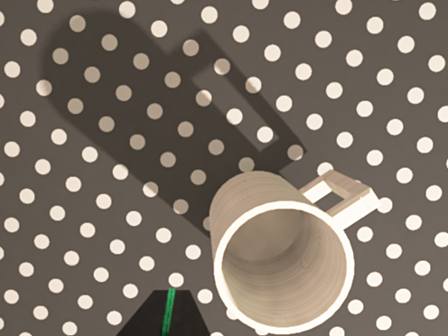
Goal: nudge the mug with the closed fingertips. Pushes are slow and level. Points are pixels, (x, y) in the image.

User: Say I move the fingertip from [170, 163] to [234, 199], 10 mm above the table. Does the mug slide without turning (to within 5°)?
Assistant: Yes.
